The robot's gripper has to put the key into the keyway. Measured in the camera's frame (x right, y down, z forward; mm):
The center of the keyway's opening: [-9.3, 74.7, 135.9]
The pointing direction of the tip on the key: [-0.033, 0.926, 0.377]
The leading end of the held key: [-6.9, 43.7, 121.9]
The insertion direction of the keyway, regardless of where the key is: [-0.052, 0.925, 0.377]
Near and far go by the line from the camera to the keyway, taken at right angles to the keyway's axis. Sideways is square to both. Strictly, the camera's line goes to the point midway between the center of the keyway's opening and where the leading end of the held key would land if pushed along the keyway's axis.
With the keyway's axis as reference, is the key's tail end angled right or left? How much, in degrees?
left, 1 degree

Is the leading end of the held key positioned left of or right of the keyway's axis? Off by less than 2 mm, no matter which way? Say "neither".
neither

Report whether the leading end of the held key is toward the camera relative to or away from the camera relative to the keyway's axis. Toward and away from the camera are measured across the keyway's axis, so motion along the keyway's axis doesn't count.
toward

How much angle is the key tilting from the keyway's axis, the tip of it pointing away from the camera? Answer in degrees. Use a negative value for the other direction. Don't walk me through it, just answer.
0
